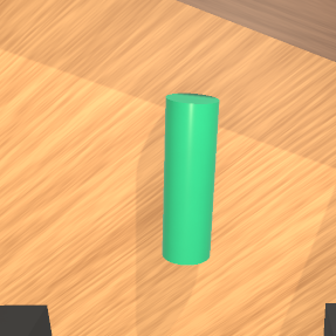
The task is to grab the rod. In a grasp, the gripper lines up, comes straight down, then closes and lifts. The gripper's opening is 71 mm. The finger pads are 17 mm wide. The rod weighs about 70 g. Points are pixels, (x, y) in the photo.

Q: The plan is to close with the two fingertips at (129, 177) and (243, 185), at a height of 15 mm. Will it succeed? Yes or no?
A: Yes
